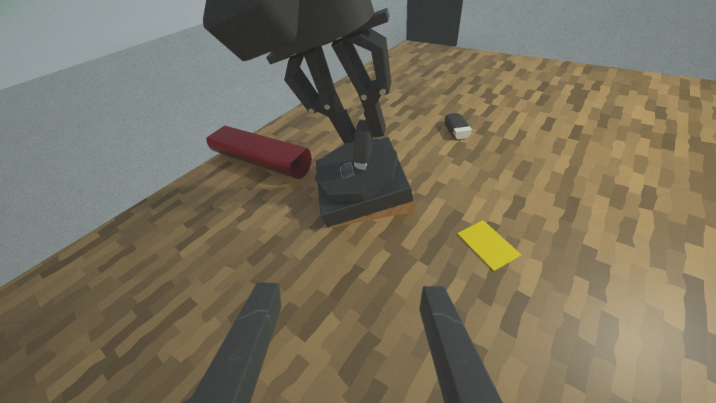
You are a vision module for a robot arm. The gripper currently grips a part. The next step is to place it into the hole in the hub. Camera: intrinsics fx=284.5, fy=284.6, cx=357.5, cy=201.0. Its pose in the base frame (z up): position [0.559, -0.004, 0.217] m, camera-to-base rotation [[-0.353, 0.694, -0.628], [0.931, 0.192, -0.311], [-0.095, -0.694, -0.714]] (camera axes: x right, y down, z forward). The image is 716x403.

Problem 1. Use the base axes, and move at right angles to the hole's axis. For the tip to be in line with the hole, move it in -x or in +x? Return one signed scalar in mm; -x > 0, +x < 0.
-8
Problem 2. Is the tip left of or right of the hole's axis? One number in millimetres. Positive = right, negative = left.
16
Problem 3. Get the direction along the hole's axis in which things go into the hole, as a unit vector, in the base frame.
[-0.09, 0.15, -0.99]
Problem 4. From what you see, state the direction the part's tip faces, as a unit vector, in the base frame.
[-0.02, -0.17, -0.99]
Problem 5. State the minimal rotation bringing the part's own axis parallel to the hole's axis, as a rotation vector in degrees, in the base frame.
[18, 4, -1]
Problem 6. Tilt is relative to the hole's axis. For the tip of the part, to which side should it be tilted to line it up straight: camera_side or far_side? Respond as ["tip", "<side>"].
["tip", "camera_side"]
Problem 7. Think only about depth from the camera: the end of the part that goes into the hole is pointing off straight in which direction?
Away from the camera
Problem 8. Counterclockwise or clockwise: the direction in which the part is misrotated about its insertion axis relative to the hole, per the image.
clockwise
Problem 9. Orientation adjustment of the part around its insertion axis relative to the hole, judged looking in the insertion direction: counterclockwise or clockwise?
counterclockwise
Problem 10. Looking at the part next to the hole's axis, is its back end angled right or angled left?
Right
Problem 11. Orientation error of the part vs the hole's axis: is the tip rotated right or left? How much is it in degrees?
Left, 17°
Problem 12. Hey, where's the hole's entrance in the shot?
(346, 170)
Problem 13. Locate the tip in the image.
(361, 162)
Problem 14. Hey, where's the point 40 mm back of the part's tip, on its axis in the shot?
(364, 128)
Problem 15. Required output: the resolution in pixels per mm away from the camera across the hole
0.6
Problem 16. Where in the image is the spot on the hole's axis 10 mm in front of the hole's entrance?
(343, 163)
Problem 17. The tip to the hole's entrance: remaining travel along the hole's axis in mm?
4 mm
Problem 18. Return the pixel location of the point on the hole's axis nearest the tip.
(345, 167)
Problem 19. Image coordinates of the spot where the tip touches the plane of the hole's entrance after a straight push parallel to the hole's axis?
(362, 165)
